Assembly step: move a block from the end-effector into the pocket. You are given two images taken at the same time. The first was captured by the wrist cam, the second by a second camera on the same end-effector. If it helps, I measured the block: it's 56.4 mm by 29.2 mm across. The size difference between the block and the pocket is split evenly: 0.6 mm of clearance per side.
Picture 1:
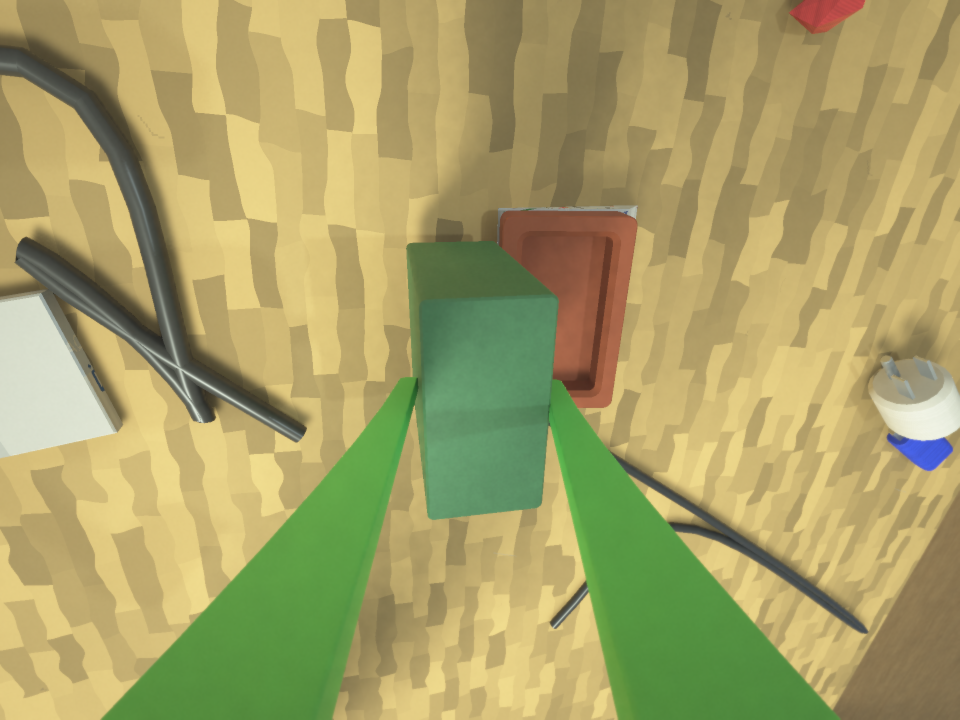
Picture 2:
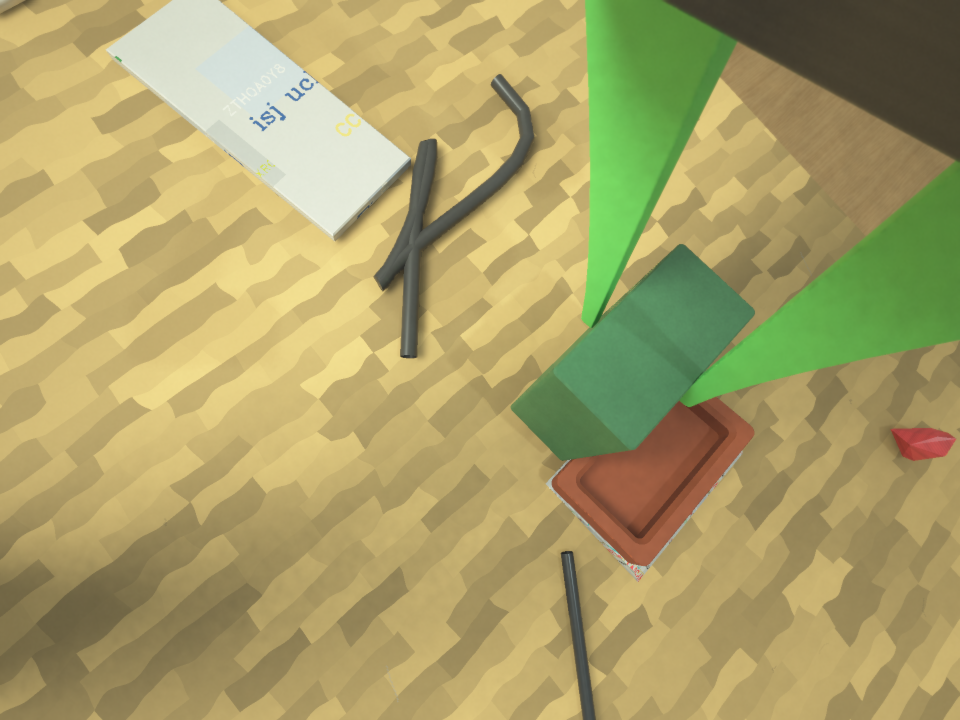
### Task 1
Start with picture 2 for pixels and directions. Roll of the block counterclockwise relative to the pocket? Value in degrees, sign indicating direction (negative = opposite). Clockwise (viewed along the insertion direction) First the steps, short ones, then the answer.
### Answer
Across its leading end, its midline runs from (558, 360) to (608, 410)
Matched to the pocket, that would run from (558, 360) to (608, 410)
So it's rolled about 0°
Answer: 0
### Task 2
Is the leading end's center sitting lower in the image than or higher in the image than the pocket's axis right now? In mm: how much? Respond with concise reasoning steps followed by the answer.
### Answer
Leading end at (583, 385), pocket at (657, 455)
Gap along the axis ≈ 3.2 mm
Pushed straight in, it lands at (581, 387)
Its miss has a component of 67.9 px up in the image
Scale that way ≈ 2.5 px/mm
Offset = 67.9 / 2.5 = 27.2 mm
Answer: Higher, 27.2 mm
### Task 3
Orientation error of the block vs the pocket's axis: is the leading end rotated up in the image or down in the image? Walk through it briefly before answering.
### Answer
Leading end at (583, 385)
50 mm back along its center line: (638, 352)
If it were straight, that would be at (620, 336)
The difference has a component of 15.1 px down in the image
At about 3.14 px/mm, that's 15.1 / 3.14 = 4.8 mm
Its rear end leans asin(4.8 / 50) = 6° that way, so its leading end points up in the image
Answer: Up
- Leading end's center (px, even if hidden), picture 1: (452, 324)
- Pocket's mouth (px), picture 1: (562, 320)
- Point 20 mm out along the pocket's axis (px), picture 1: (574, 342)
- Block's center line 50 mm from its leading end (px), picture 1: (478, 392)
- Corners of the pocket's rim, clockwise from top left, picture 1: (523, 237), (615, 237), (595, 392), (515, 393)
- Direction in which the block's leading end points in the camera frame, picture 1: [-0.17, -0.41, 0.90]
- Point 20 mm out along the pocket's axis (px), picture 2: (678, 446)
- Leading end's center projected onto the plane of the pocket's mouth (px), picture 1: (452, 321)
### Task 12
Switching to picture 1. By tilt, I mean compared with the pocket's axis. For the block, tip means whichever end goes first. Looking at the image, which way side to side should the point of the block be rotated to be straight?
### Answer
Right
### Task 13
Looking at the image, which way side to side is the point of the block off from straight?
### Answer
Left
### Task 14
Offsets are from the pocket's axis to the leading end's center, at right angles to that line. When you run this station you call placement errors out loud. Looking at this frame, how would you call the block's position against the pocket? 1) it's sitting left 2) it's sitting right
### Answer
1
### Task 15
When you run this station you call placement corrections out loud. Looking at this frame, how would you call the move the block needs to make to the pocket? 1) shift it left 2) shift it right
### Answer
2
